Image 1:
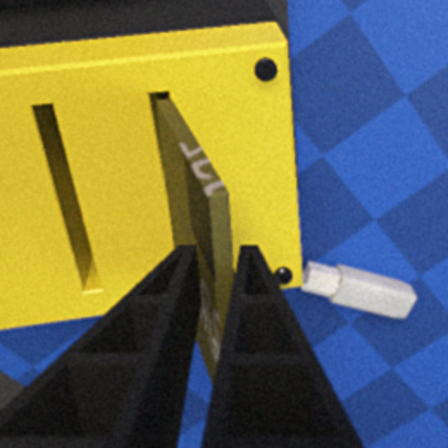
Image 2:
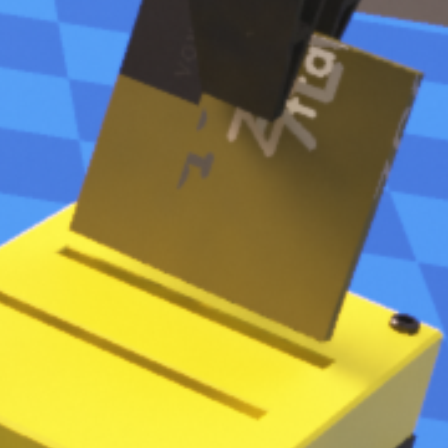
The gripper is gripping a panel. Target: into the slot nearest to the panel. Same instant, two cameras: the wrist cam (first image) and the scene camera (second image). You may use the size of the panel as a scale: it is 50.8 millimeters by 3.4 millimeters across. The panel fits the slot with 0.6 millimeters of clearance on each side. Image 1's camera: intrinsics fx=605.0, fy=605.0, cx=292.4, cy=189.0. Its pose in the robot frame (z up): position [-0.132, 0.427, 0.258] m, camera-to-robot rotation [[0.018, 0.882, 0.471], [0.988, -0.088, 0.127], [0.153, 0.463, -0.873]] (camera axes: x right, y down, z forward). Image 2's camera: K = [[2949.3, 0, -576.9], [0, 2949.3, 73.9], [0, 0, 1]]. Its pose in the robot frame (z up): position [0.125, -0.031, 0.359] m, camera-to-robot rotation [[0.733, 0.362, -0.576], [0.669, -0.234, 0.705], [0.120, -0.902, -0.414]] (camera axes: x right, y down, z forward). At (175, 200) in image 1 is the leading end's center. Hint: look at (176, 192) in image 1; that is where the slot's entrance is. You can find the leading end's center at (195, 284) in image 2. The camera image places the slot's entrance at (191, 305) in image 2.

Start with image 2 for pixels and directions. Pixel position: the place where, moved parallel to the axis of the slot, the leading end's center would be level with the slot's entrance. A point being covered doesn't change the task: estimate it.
(190, 304)
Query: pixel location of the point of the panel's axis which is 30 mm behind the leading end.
(249, 125)
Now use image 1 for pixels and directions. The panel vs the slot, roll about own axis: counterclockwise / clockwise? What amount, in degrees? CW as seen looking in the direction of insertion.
clockwise, 3.1 deg
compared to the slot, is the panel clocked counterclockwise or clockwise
clockwise
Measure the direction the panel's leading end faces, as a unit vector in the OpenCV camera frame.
[-0.35, -0.42, 0.84]
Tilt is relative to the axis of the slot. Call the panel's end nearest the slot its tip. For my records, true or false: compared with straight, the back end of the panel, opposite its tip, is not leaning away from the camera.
True
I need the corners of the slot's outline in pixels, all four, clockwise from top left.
(148, 94), (169, 91), (199, 276), (182, 278)
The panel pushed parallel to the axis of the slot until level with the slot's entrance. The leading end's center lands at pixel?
(175, 192)
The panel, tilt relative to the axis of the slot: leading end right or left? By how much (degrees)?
left, 11.5 deg
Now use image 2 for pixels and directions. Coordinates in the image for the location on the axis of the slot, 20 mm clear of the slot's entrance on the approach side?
(218, 205)
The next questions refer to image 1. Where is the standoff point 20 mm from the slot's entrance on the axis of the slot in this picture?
(174, 235)
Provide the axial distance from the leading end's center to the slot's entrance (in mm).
4.2 mm
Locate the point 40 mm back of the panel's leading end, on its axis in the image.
(215, 293)
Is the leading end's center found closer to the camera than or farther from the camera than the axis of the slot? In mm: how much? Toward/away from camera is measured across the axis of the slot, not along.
closer, 0.2 mm
